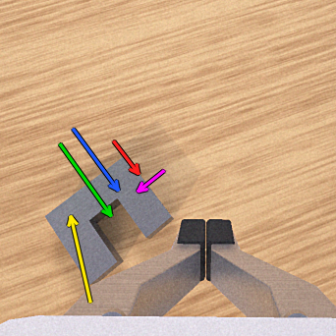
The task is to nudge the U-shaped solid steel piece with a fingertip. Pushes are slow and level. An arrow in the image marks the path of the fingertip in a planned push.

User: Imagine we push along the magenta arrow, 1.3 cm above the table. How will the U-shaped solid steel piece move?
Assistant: It slides along with almost no turn.
